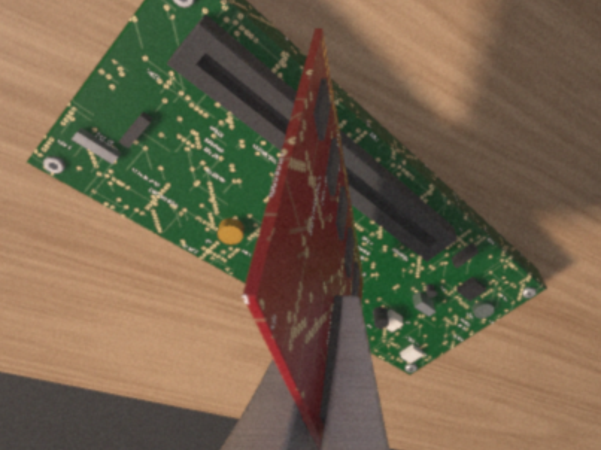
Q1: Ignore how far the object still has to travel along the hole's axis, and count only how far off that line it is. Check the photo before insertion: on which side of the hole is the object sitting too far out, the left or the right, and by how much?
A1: The right, 2.0 mm
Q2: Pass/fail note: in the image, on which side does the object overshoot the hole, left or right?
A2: Right
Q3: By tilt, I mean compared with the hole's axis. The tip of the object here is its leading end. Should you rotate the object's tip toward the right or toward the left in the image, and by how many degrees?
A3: Toward the left, 8.1°
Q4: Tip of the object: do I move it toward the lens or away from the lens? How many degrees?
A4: Away from the lens, 8.9°
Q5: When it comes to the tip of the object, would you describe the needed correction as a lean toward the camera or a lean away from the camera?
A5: Away
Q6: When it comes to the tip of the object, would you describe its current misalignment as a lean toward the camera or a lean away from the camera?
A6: Toward
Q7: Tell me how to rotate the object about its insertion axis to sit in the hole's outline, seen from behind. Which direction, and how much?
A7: Counterclockwise, 39.0 degrees
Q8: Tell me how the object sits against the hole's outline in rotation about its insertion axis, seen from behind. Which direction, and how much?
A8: Clockwise, 39.0 degrees
